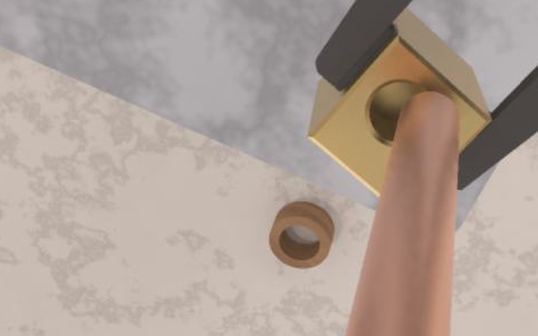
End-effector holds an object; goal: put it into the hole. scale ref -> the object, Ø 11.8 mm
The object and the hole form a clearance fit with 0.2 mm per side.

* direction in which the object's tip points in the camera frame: [0.10, -0.42, 0.90]
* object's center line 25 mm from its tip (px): (423,160)
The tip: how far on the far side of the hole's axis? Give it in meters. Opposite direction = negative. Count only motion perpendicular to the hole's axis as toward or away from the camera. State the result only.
+0.001
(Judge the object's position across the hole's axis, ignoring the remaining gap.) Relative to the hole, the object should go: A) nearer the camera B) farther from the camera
A
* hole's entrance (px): (399,114)
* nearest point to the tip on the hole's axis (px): (400,121)
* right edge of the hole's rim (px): (430,109)
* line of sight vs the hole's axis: 16°
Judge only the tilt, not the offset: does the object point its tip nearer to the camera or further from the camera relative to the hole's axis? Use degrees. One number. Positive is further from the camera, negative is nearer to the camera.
+1
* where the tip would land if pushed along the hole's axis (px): (428,114)
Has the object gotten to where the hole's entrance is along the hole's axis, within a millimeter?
no
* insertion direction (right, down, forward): [0.01, -0.43, 0.90]
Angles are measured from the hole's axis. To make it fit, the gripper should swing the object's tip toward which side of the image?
Left
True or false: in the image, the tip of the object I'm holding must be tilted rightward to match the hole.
False
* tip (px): (429,121)
